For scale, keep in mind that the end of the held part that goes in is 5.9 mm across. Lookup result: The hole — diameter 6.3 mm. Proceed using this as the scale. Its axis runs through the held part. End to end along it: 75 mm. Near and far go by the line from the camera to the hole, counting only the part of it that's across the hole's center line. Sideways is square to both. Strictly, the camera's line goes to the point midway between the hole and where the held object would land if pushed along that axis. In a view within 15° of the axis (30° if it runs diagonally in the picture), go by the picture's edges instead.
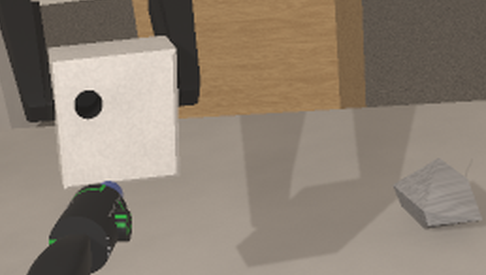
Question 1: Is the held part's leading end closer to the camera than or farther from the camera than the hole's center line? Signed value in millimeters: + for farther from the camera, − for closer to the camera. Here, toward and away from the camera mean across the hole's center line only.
11.0
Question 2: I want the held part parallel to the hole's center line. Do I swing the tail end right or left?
right
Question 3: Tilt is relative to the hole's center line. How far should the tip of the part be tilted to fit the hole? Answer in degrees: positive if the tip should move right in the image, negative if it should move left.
-19°
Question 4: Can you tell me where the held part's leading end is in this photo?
(109, 193)
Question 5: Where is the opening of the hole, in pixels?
(88, 104)
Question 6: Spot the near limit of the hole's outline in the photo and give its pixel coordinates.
(83, 91)
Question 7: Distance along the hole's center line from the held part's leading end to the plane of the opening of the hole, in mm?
28.6 mm
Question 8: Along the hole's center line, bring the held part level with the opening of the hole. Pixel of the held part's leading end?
(95, 152)
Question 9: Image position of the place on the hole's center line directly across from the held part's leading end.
(102, 141)
